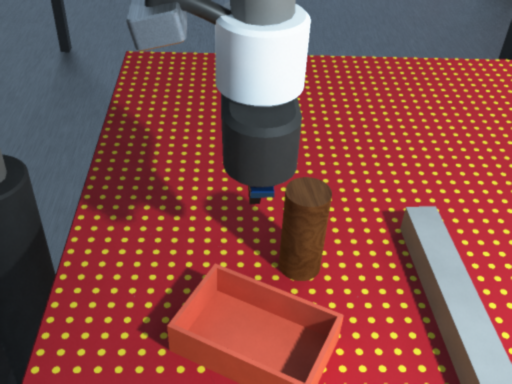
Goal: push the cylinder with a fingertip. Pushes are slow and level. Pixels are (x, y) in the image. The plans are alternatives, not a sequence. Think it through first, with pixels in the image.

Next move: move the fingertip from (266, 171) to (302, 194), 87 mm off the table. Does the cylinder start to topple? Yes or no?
Center of mass: (303, 230)
The push is 87 mm up, and the edge of the base is 21 mm past the center of mass.
Tipping takes table friction over about 0.2, and most tables have more.
Answer: Yes

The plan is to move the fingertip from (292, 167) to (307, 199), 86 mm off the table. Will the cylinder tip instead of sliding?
Center of mass: (303, 230)
The push is 86 mm up, and the edge of the base is 21 mm past the center of mass.
Tipping takes table friction over about 0.2, and most tables have more.
Answer: Yes.
